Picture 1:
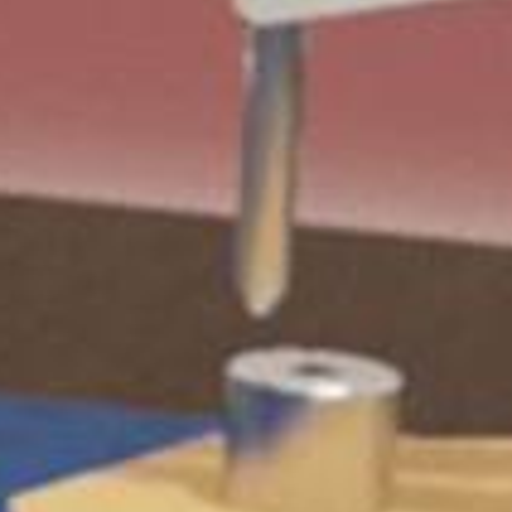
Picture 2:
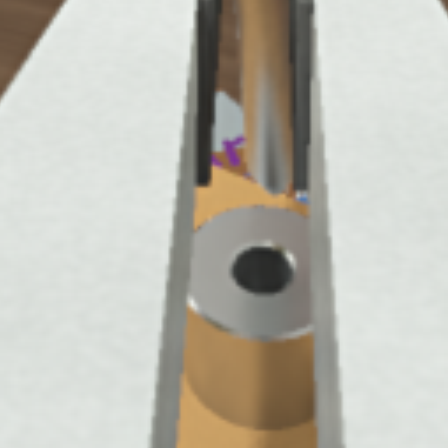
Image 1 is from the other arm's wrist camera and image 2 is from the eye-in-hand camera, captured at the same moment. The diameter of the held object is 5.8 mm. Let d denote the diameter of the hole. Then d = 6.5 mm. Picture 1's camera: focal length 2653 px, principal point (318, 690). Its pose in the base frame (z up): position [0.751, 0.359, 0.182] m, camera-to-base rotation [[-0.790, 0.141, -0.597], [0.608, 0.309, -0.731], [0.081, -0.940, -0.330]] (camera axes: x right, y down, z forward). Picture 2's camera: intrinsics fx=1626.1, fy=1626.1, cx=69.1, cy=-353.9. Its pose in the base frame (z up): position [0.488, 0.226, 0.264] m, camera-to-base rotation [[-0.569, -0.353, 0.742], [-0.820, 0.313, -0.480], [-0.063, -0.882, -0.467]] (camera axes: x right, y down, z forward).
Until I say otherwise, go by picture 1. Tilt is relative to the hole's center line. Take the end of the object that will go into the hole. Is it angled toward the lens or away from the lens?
Away from the lens
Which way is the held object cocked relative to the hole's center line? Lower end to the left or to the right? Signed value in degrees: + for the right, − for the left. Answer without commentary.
0
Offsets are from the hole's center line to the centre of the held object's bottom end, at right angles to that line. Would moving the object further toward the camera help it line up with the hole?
Yes
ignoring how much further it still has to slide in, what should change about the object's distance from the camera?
make it closer
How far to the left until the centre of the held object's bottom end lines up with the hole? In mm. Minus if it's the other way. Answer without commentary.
-6.3
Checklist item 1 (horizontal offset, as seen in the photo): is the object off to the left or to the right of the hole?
Left
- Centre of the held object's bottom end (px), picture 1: (259, 312)
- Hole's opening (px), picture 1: (315, 369)
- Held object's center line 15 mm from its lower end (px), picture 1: (269, 167)
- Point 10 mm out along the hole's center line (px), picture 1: (323, 274)
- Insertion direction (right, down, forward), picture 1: [-0.08, 0.94, 0.33]
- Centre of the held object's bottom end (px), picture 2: (274, 187)
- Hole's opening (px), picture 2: (262, 267)
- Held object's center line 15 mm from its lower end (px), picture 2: (268, 83)
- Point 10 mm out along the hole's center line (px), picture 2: (261, 200)
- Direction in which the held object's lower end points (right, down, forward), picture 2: [0.10, 0.88, 0.46]
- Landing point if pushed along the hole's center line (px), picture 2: (274, 221)
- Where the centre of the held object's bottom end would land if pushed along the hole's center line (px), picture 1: (255, 361)
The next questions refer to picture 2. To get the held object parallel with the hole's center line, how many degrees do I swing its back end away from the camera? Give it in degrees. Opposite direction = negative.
0
